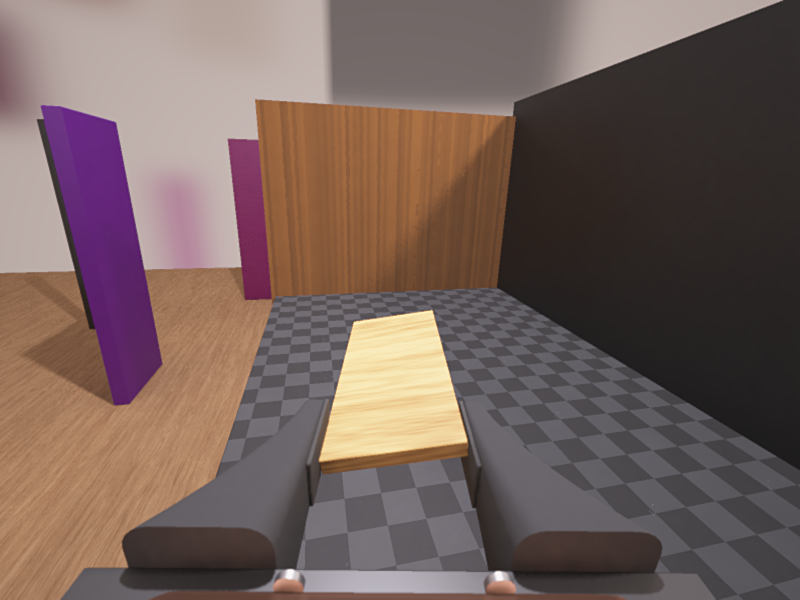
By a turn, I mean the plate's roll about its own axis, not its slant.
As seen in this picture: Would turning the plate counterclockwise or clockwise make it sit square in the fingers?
clockwise
